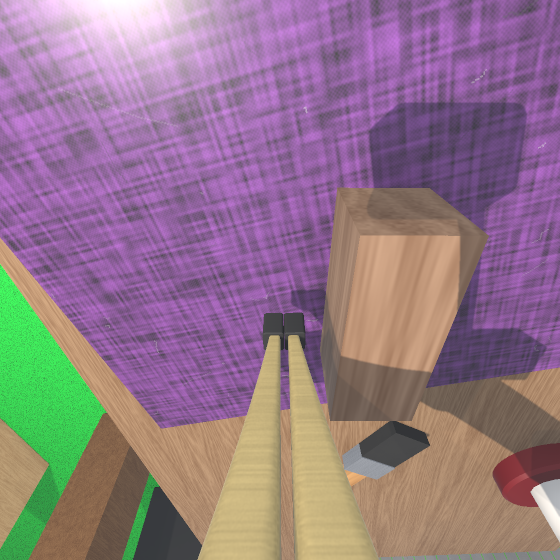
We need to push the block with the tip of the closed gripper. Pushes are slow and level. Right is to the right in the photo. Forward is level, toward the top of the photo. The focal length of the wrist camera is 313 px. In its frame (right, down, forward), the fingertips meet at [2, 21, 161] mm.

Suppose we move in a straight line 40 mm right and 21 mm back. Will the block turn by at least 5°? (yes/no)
yes

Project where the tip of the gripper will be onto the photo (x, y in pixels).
[355, 350]

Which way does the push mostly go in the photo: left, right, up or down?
right

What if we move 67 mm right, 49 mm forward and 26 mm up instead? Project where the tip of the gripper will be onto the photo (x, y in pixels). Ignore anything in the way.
[472, 266]

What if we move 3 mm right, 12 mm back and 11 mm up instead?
[289, 353]

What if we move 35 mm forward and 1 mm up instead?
[284, 263]
